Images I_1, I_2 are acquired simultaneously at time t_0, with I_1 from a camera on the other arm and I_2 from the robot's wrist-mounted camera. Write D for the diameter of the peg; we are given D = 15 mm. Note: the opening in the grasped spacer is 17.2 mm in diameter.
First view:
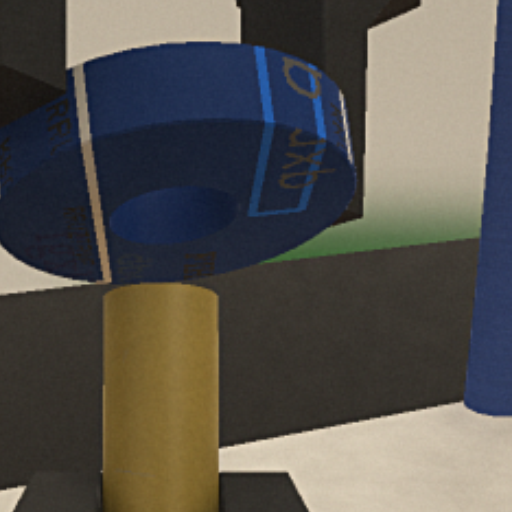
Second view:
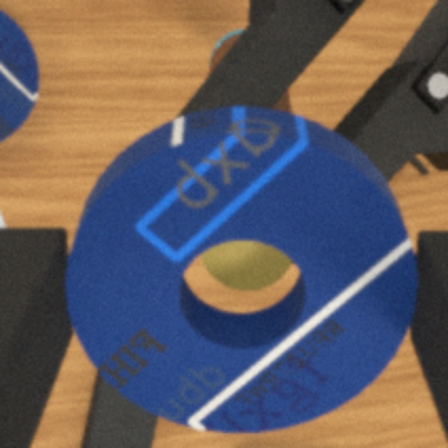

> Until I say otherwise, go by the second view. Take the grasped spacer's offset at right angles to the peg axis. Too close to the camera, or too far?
Too close.

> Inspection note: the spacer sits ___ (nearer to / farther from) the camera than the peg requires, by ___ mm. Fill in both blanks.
Nearer to, 1.6 mm

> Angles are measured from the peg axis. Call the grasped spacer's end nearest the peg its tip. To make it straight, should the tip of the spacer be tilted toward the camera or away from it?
The tip should be tilted 8° away from the camera.

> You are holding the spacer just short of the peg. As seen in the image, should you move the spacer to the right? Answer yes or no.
Yes

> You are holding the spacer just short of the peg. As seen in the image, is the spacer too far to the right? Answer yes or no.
No

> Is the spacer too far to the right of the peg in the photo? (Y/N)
N
